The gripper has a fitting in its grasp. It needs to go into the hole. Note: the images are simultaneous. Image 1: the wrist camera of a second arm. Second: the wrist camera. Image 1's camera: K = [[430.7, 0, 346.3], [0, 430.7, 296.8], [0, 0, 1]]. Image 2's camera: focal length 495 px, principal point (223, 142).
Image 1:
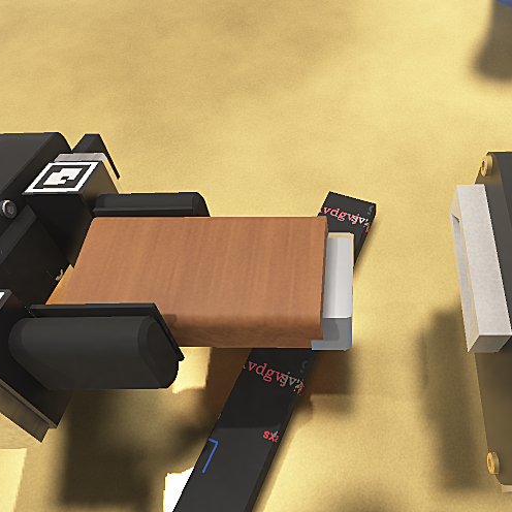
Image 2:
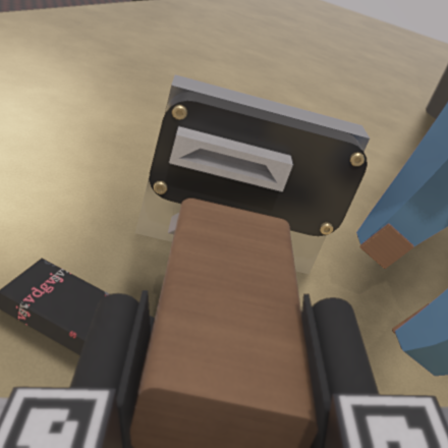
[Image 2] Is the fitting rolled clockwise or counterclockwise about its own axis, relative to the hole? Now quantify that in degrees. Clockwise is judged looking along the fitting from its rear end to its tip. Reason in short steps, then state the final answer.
Across its tip, its midline runs from (179, 207) to (282, 231)
Matched to the hole, that would run from (179, 206) to (282, 232)
So it's rolled about 2° counterclockwise
Answer: counterclockwise, 2°
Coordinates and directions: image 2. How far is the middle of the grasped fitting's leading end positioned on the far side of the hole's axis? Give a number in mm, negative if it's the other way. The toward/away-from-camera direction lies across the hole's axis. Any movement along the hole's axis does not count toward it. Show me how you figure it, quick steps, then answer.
Image 2: tip at (231, 219), hole at (230, 163)
Image 1: tip at (352, 281), hole at (462, 265)
Let g be the gap along the axis, d the offset away from image 2's camera, and s the offset to the right in image 2
s ≈ 0.3 mm
In image 2 it looks 17.7 mm out along the axis: 0.46 g + 0.89 d = 17.7
In image 1 it looks 28.6 mm out along the axis: 0.97 g + 0.16 d - 0.17 s = 28.6
Solving: g = 28.7 mm, d = 5.1 mm
Answer: 5.1
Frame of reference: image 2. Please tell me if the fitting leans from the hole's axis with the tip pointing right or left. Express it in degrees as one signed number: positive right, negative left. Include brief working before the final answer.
Tip at (231, 219)
50 mm back along its center line: (225, 343)
If it were straight, that would be at (231, 344)
The difference has a component of 5.4 px left
At about 4.41 px/mm, that's 5.4 / 4.41 = 1.2 mm
Its rear end leans asin(1.2 / 50) = 1° that way, so its tip points right
Answer: 1
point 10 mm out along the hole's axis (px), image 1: (423, 265)
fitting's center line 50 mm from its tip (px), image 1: (171, 281)
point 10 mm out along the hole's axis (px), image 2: (230, 177)
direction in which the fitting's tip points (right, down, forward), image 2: [0.04, -0.42, 0.91]
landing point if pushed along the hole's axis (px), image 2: (231, 176)
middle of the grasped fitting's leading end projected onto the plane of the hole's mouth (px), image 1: (459, 279)
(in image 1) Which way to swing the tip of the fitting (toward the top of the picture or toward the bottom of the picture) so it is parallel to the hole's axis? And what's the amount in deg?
up, 1°
